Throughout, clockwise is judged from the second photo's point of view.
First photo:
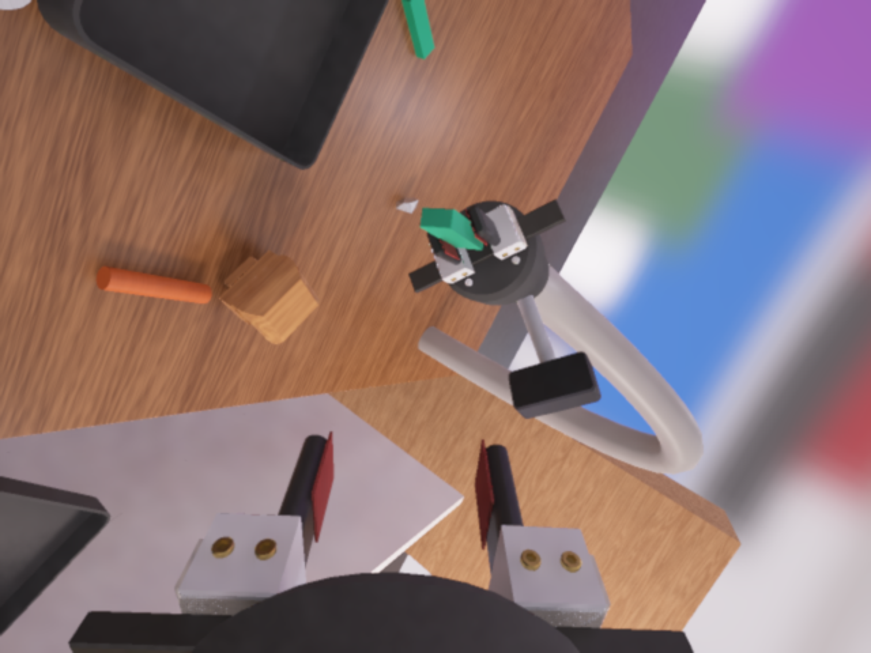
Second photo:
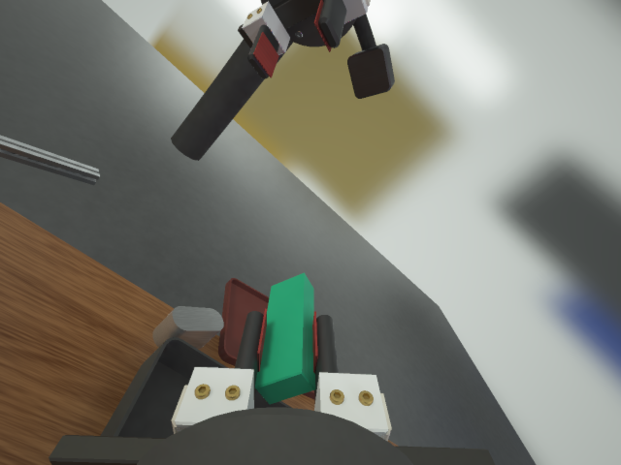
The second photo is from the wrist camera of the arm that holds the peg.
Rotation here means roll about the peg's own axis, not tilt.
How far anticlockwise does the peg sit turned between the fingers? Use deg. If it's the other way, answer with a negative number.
31
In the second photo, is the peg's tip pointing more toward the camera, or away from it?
away
